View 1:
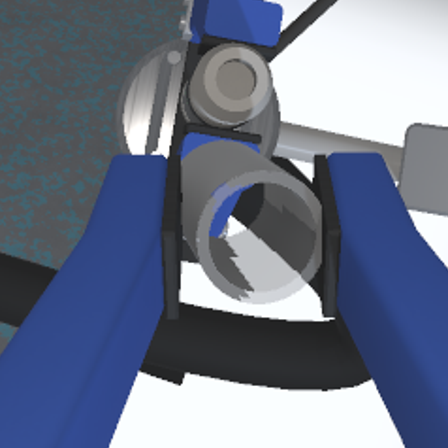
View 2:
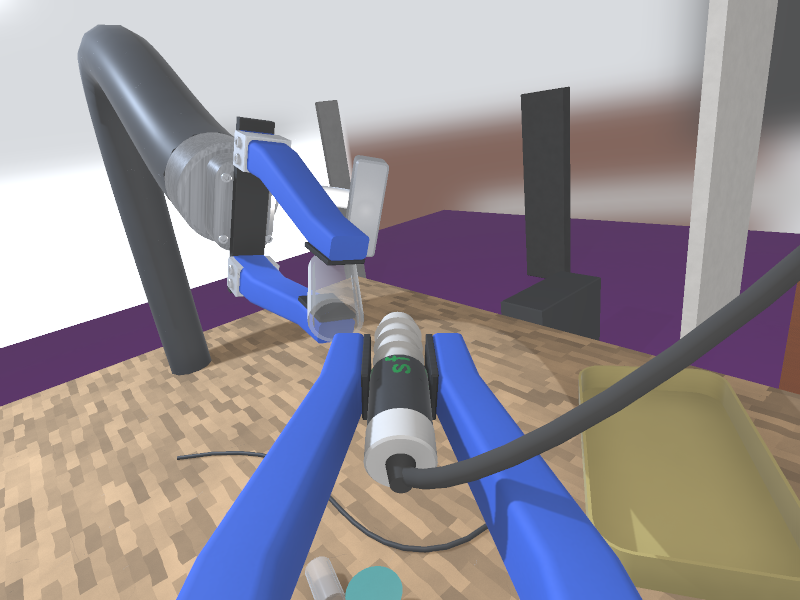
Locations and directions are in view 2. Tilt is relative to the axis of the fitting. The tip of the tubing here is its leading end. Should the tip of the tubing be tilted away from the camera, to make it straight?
No

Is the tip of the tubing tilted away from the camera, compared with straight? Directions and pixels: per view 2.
Yes

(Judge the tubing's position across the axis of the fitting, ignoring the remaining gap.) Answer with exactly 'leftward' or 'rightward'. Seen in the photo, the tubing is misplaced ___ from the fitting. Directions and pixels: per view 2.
leftward

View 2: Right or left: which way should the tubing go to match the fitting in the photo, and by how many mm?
Right, 21.9 mm

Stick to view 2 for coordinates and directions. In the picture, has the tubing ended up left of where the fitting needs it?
Yes

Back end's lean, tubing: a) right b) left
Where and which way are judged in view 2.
b

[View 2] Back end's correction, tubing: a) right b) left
a
